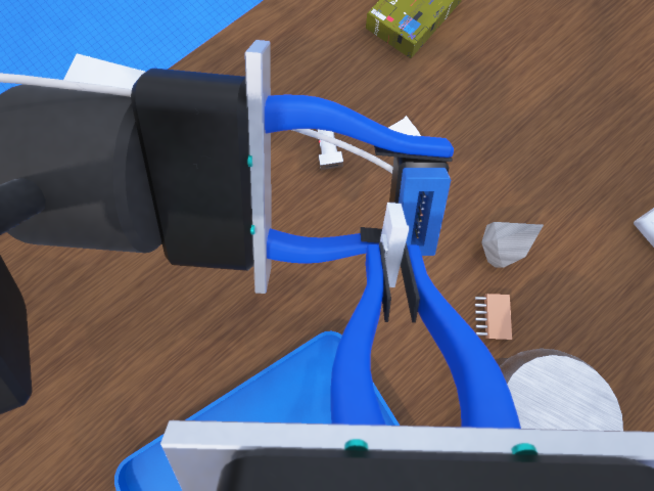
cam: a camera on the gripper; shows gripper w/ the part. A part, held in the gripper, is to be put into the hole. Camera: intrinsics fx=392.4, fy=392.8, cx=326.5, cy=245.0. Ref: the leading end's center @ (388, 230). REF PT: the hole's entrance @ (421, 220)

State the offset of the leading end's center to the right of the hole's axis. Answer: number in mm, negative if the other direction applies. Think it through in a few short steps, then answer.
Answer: Leading end at (388, 230), hole at (421, 220)
Gap along the axis ≈ 1.8 mm
Pushed straight in, it lands at (388, 228)
Its miss has a component of 34.5 px to the left
Scale that way ≈ 2.4 px/mm
Offset = 34.5 / 2.4 = 14.4 mm
=> -14.4

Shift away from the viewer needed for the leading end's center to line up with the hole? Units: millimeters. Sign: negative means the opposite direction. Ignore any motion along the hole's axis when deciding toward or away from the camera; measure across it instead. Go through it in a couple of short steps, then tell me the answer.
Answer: Leading end at (388, 230), hole at (421, 220)
Gap along the axis ≈ 1.8 mm
Pushed straight in, it lands at (388, 228)
Its miss has a component of 0.3 px away from the viewer
Scale that way ≈ 1.91 px/mm
Offset = 0.3 / 1.91 = 0.2 mm
=> -0.2

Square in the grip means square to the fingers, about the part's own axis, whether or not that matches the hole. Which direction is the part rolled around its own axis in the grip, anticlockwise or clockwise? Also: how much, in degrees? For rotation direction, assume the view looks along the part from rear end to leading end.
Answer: clockwise, 5°

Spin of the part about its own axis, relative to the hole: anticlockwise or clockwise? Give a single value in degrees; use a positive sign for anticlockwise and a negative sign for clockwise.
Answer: -5

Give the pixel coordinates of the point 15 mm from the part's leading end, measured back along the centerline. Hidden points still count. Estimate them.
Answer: (392, 251)

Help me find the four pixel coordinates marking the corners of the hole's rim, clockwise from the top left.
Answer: (418, 191), (434, 191), (424, 246), (410, 245)

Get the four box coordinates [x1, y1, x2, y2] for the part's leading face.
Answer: [377, 202, 400, 256]

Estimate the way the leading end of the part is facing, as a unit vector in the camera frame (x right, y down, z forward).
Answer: [0.03, -0.57, 0.82]

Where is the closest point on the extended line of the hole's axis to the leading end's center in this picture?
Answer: (422, 222)

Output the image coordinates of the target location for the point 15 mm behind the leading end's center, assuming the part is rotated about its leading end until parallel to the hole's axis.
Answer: (392, 252)

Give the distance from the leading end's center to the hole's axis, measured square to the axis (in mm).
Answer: 14.4 mm
